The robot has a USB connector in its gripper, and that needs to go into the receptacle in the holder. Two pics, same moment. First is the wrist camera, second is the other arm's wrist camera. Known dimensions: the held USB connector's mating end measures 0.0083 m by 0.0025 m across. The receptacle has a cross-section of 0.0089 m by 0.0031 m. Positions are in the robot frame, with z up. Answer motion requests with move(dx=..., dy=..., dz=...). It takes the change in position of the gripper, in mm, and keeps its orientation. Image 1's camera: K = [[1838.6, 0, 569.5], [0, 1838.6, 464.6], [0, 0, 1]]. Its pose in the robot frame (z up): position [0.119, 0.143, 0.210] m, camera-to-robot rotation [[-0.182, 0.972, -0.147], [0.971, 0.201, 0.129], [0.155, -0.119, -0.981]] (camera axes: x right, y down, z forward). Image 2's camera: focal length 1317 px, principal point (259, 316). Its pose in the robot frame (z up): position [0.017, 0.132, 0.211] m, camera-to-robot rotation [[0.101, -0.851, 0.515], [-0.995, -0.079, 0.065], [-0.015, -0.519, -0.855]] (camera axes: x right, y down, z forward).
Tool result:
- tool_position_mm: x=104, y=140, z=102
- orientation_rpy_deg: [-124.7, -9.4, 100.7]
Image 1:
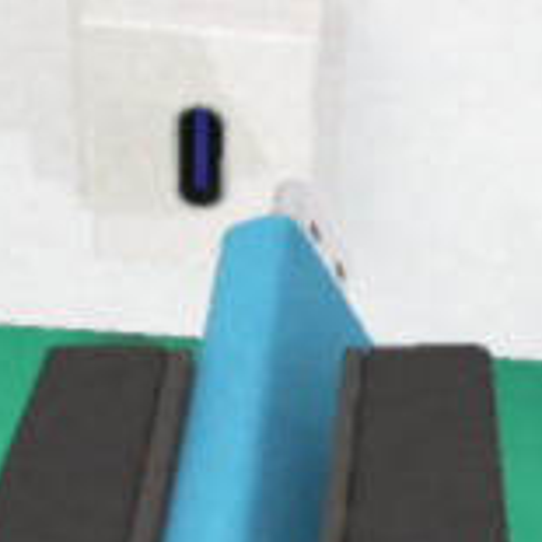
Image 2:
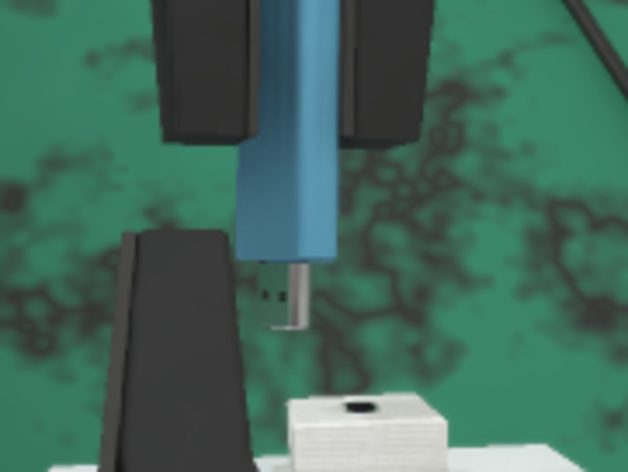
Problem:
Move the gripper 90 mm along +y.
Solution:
move(dx=0, dy=90, dz=0)
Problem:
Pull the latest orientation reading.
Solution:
[-124.7, -9.4, 100.7]
